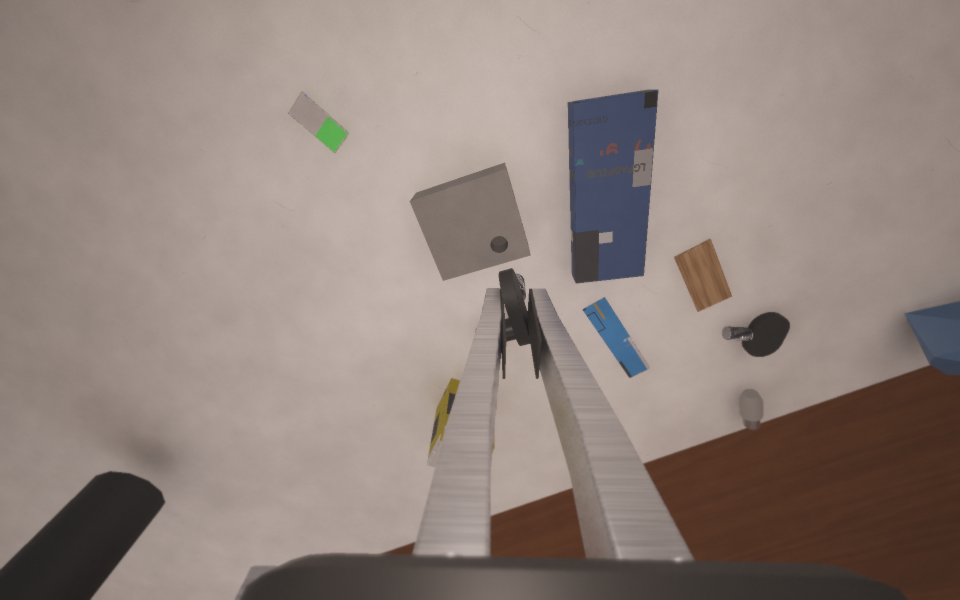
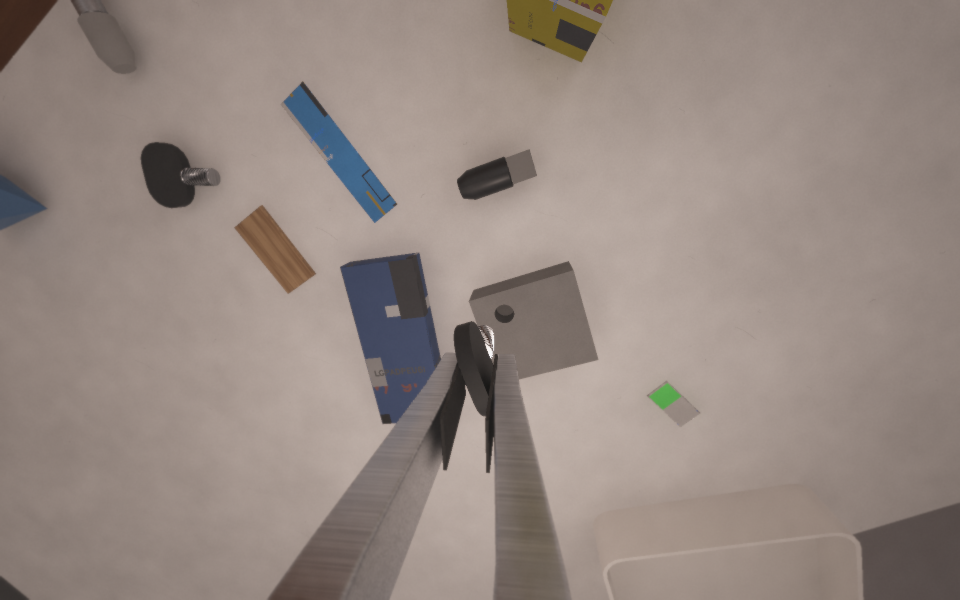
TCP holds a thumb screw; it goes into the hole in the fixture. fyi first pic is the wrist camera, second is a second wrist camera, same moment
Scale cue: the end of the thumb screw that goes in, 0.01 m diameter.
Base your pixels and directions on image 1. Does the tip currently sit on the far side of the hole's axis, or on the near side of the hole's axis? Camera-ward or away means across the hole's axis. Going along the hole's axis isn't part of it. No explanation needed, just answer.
far side
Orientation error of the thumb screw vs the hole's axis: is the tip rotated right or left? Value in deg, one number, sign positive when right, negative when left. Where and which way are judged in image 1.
+1.8
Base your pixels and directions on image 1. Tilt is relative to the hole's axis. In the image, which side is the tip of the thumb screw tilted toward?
Right
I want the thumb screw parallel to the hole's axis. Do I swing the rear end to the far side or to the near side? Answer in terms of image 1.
far side
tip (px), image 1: (515, 281)
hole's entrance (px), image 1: (499, 244)
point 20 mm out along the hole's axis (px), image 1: (499, 257)
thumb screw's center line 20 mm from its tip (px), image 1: (516, 298)
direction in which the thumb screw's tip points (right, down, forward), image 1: [0.06, -0.45, 0.89]
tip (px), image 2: (483, 334)
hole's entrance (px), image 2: (504, 313)
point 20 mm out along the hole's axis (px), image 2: (502, 328)
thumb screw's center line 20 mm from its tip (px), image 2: (480, 357)
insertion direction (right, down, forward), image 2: [0.11, -0.32, 0.94]
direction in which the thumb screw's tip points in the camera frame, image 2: [0.07, -0.35, 0.93]
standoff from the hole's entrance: 40 mm
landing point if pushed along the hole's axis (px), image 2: (490, 304)
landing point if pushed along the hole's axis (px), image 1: (511, 252)
